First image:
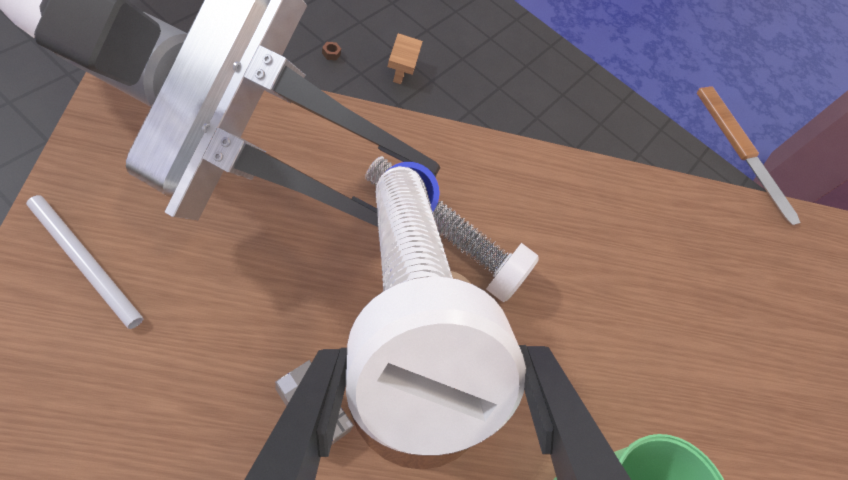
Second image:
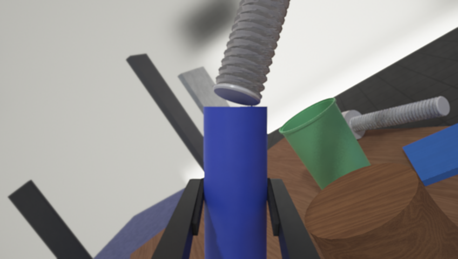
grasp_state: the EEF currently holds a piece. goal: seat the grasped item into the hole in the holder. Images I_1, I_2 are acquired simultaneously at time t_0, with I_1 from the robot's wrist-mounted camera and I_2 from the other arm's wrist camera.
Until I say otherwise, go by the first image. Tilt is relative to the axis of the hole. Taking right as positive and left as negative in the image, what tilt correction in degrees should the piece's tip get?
5°

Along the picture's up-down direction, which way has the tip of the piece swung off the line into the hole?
Upward

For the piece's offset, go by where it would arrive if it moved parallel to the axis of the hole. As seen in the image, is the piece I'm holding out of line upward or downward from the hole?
upward

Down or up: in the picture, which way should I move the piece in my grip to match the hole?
down

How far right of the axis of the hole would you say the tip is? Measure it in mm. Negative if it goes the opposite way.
-3.3
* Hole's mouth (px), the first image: (408, 193)
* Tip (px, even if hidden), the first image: (400, 189)
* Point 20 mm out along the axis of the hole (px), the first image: (408, 191)
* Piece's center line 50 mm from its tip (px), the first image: (409, 240)
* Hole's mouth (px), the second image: (235, 106)
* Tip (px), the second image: (236, 97)
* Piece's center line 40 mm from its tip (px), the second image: (263, 6)
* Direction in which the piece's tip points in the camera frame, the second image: [-0.29, 0.94, -0.16]
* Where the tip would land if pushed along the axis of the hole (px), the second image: (236, 106)
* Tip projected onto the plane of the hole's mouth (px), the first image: (400, 189)

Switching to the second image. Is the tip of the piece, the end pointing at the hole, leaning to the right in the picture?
No

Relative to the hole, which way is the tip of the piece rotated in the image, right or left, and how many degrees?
Left, 17 degrees
